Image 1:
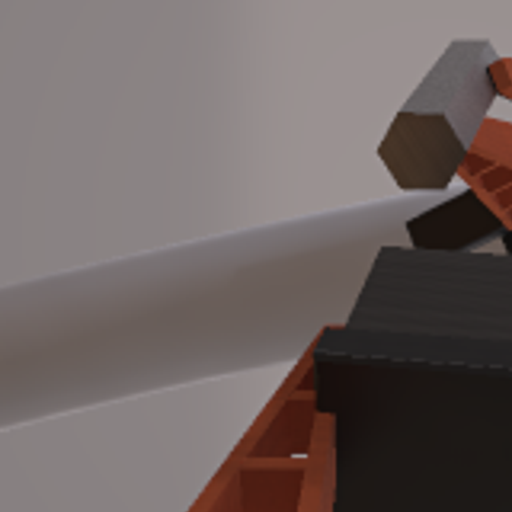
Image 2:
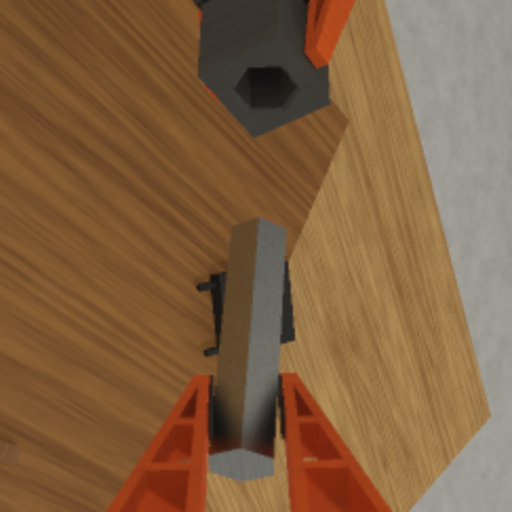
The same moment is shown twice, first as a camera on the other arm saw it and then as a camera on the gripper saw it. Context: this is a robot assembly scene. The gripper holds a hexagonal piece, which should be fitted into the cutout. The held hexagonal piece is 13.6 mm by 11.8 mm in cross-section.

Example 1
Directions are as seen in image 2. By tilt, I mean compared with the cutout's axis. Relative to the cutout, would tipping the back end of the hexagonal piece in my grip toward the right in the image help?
Yes

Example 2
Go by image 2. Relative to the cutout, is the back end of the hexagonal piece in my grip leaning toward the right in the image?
No

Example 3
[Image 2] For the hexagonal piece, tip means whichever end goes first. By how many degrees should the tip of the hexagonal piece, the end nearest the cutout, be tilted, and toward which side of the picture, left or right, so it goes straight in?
3° to the left

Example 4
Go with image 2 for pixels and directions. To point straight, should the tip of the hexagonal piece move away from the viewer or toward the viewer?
toward

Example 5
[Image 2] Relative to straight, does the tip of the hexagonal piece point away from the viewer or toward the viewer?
away

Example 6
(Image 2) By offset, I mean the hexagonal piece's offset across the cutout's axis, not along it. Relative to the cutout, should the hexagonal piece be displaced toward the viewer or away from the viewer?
Toward the viewer

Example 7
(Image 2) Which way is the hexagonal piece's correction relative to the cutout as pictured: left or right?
Right
